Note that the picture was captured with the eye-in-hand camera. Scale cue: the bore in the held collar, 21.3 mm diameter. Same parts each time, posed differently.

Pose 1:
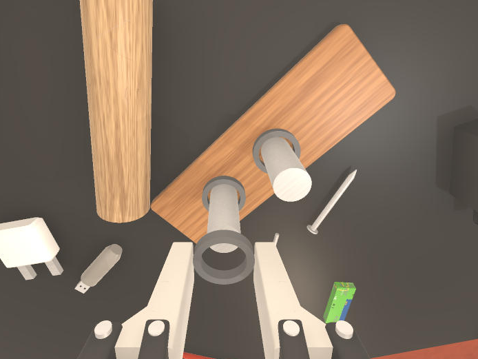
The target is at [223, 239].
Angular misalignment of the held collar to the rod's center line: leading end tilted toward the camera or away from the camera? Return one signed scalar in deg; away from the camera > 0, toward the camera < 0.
0
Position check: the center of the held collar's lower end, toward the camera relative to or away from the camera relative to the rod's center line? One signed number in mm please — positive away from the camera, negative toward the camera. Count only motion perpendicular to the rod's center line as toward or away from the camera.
0
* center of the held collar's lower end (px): [223, 253]
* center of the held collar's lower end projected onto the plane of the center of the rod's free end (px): [223, 239]
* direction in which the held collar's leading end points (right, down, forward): [0.00, -0.39, 0.92]

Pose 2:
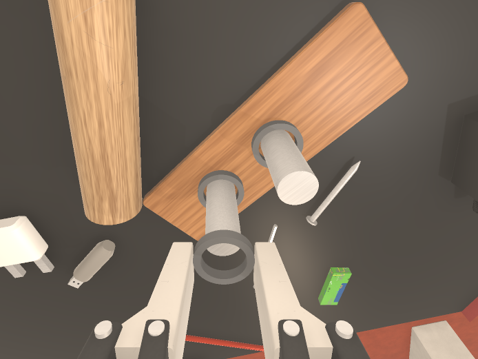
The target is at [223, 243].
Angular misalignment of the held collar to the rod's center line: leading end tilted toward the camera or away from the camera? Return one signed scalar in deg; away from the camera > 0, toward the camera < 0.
6
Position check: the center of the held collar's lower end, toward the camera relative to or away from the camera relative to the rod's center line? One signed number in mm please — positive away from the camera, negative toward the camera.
3
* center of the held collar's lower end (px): [223, 253]
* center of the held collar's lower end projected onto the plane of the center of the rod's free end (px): [223, 247]
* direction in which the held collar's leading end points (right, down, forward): [0.00, -0.39, 0.92]

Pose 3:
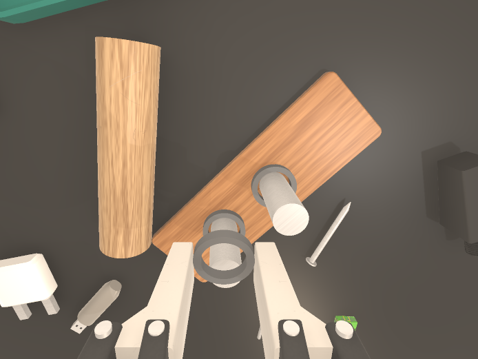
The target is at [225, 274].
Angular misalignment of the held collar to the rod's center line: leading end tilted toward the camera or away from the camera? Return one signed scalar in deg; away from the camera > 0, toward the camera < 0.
-6
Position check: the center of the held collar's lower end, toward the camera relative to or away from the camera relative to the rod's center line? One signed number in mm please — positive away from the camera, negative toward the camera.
-18
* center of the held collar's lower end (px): [223, 253]
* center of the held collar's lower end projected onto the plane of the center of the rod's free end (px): [223, 244]
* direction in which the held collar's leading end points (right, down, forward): [0.00, -0.39, 0.92]

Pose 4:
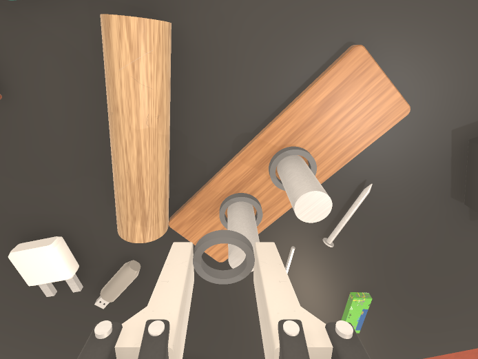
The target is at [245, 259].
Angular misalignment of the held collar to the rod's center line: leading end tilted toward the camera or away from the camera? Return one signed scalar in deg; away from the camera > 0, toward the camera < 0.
0
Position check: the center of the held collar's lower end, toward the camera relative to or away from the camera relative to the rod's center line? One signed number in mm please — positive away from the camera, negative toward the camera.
-12
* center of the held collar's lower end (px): [223, 253]
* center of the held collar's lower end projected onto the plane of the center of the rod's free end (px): [223, 242]
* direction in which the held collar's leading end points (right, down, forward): [-0.02, -0.40, 0.92]

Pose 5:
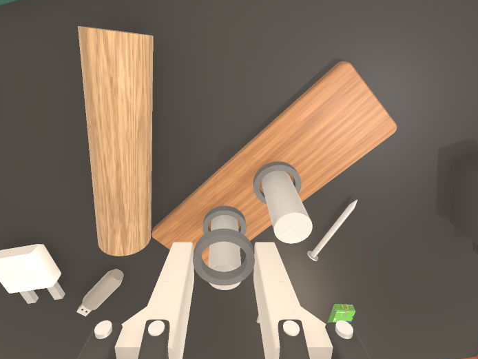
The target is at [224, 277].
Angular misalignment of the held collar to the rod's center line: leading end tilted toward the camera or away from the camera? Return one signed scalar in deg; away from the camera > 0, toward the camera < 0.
5
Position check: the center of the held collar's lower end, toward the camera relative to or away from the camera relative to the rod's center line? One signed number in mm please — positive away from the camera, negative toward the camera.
-18
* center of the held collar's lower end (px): [223, 253]
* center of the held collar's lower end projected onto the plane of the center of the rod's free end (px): [223, 250]
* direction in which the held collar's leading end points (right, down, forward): [0.00, -0.33, 0.95]

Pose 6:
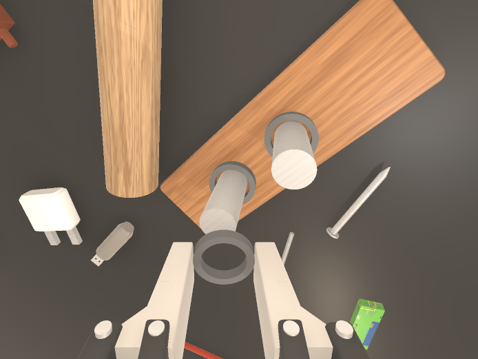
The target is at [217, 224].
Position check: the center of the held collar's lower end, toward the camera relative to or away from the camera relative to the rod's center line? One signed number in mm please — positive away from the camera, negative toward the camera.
12
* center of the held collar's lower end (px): [223, 253]
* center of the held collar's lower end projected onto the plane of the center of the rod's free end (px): [225, 248]
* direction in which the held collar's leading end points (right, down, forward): [0.00, -0.39, 0.92]
